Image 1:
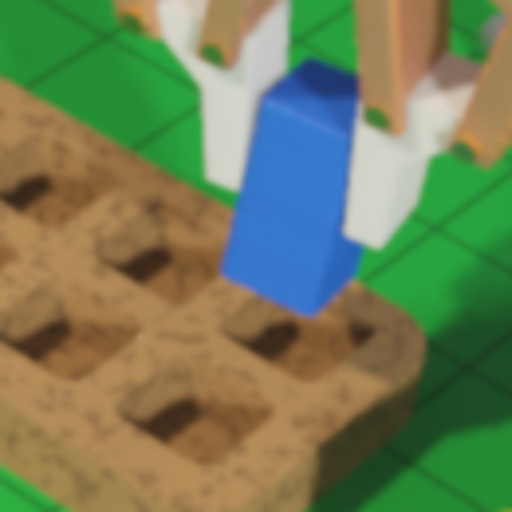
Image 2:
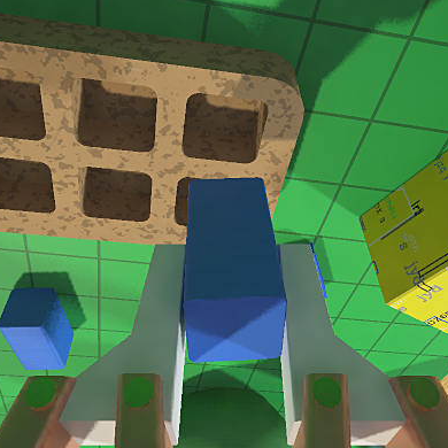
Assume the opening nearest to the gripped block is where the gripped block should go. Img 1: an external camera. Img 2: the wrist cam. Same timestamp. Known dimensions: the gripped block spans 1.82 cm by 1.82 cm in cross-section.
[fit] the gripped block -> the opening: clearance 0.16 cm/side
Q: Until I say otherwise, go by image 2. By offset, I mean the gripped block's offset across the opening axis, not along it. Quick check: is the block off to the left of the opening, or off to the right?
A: It's off to the right.
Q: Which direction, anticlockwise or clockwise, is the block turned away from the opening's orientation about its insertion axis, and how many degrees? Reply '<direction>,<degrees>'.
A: anticlockwise,9
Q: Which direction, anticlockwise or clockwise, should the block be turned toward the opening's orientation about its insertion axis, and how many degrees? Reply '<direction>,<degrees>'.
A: clockwise,9
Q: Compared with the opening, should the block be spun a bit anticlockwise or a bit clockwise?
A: clockwise
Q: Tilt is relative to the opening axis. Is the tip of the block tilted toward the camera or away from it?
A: away
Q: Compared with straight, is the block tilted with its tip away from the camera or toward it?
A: It's tilted with its tip away from the camera.
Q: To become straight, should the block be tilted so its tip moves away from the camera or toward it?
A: It should be tilted so its tip moves toward the camera.
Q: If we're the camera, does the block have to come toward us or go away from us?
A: toward us
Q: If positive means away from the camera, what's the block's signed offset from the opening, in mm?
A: +9 mm
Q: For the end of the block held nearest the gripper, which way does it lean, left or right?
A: right
